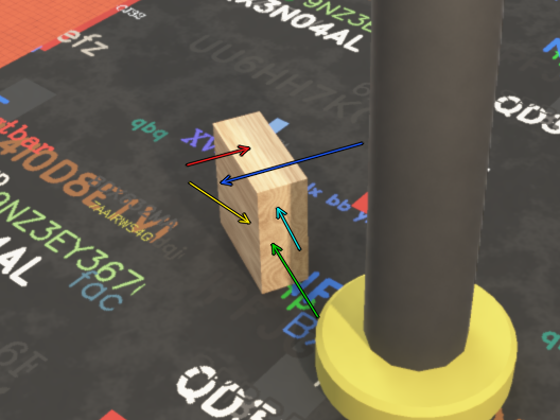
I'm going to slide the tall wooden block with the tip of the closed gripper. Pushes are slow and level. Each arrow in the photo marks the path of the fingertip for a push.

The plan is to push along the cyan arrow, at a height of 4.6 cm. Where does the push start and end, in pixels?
From (299, 249) to (277, 208)

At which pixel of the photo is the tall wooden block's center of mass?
(260, 202)

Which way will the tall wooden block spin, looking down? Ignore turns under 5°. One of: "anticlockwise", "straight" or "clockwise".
straight
